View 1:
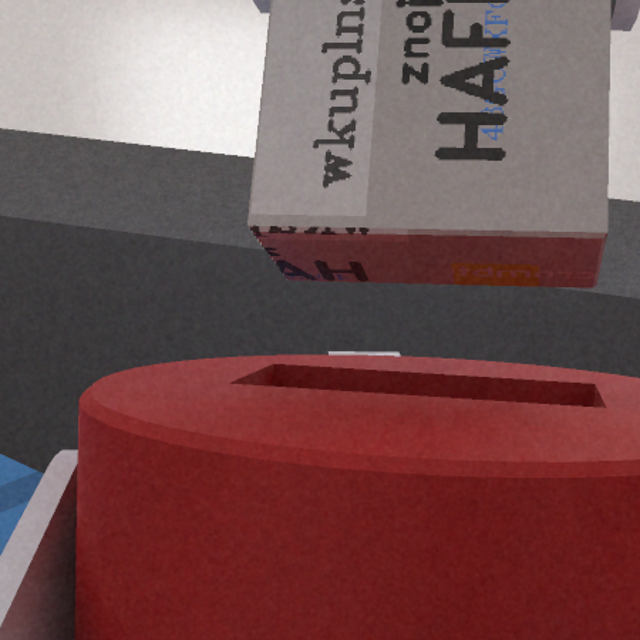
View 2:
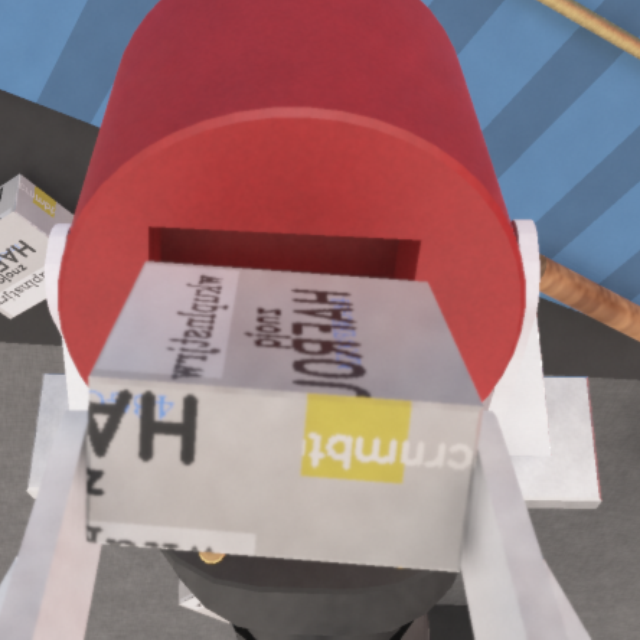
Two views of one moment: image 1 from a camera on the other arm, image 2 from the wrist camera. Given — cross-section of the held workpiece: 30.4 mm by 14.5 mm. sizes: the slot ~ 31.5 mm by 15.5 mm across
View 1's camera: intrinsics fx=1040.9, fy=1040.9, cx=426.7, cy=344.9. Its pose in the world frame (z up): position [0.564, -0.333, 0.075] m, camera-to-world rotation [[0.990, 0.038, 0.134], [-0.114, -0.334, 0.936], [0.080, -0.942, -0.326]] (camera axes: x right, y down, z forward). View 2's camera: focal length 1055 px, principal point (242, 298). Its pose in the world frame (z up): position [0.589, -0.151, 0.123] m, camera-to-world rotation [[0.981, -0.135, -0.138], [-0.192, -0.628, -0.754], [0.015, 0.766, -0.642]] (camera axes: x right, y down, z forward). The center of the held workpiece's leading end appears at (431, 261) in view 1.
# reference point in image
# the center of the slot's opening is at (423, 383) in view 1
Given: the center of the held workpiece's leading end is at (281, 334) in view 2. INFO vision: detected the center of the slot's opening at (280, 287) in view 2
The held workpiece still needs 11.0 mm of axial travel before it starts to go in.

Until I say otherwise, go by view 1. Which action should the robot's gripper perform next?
Tilt the held workpiece's back end 19.4° closer to the camera, pivoting on its leading end. Move the held workpiece 1.7 mm closer to the camera. Then push it straight in.

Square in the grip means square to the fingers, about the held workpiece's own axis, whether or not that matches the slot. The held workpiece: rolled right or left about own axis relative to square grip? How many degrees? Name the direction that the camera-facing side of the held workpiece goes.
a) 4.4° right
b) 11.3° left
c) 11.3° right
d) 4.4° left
d
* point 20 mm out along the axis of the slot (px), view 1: (435, 158)
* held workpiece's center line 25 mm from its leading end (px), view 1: (446, 15)
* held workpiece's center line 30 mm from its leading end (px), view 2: (279, 452)
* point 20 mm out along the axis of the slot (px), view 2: (280, 400)
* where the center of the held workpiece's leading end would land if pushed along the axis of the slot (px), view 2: (281, 276)
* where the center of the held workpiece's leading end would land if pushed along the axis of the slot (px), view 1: (425, 381)
